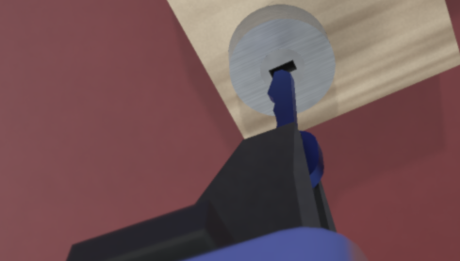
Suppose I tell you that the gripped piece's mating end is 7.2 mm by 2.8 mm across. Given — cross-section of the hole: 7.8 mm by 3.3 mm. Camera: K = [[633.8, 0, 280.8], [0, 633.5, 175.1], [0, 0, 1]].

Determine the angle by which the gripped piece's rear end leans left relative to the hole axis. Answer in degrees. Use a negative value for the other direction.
+6

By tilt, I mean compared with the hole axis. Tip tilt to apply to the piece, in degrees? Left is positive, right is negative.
+6°

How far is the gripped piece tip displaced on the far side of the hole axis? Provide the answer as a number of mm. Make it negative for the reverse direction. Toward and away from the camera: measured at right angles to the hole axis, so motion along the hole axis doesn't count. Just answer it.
-2

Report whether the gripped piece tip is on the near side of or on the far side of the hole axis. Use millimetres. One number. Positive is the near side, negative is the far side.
+2

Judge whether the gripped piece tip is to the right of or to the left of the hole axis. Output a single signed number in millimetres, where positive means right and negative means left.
-1

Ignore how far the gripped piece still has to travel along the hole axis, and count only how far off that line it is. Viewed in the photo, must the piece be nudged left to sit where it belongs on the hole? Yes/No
No

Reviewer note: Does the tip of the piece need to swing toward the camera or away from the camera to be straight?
The tip needs to swing 10° away from the camera.
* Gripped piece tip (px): (279, 74)
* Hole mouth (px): (282, 69)
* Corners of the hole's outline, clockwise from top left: (268, 70), (292, 59), (297, 69), (272, 79)
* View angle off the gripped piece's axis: 36°
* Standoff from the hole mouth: 8 mm
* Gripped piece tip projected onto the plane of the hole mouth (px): (277, 63)
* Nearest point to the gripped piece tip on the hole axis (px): (285, 81)
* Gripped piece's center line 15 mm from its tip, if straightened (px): (285, 99)
